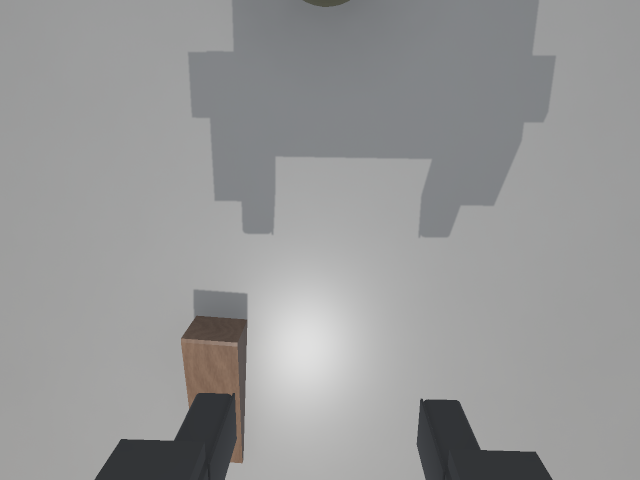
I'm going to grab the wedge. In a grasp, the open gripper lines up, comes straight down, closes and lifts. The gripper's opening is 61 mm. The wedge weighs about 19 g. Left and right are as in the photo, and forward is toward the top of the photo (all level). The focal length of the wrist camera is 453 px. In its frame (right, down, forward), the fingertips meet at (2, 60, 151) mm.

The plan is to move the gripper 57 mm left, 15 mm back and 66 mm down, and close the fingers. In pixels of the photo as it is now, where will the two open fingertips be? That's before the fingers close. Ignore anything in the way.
(148, 354) and (272, 357)

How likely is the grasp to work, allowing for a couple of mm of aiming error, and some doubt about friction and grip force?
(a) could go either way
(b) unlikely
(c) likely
c
